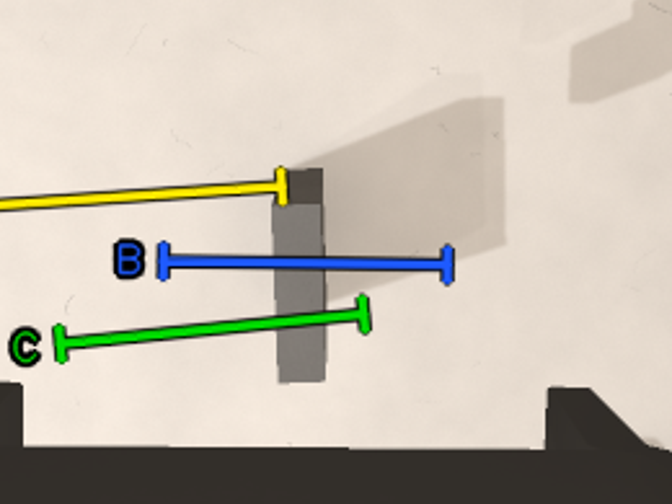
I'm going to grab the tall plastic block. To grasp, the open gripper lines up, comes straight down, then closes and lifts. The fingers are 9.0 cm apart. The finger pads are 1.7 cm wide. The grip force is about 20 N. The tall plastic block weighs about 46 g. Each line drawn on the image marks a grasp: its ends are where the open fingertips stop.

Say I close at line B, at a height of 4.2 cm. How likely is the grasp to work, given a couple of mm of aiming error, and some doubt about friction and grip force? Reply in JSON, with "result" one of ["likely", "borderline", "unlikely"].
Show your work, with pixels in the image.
Open fingertips: (163, 261) and (447, 264)
Way in: clear.
The fingers overlap it by 3.2 cm from their tips.
Width at the pads: 1.3 cm
Once gripped, the pads press on it head-on.
Weight: about 46 g
Center of mass: (303, 261), 0.1 cm horizontally from the middle of where it's gripped
The pads can hold that.
Answer: {"result": "likely"}
